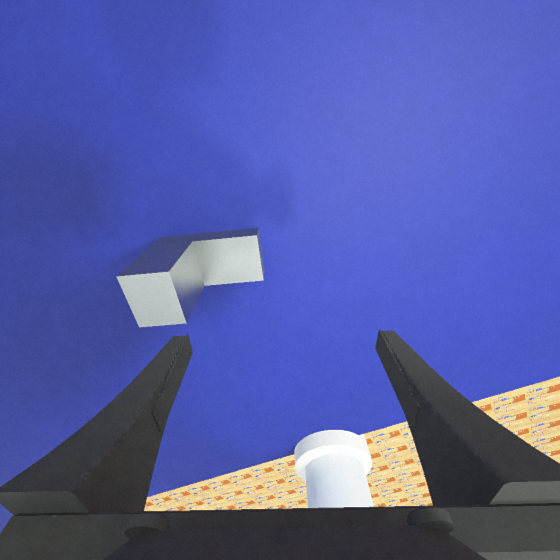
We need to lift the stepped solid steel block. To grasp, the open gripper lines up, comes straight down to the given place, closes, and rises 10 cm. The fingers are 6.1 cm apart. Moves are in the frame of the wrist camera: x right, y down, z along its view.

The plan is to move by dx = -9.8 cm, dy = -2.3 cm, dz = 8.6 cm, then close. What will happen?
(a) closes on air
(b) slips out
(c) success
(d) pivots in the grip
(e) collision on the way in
e

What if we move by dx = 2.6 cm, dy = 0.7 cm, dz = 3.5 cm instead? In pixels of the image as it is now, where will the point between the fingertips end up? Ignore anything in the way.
(339, 338)

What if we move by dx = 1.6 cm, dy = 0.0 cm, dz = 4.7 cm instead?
(313, 319)
